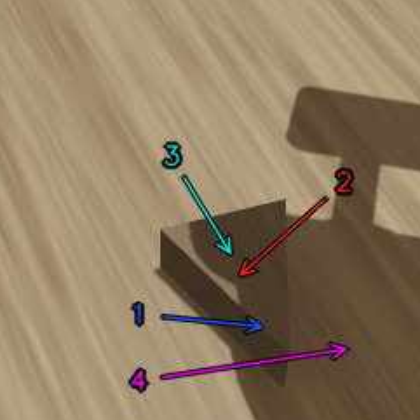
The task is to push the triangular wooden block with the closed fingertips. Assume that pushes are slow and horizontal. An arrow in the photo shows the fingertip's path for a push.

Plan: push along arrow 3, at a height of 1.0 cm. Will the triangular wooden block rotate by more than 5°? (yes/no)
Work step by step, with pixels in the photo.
The push goes from (184, 177) to (230, 252).
In the photo, it goes mostly down.
The center of mass is at (242, 276).
The push's line passes through the center of mass.
Pushing down, through the center of mass, slides it with almost no turn.
Answer: no
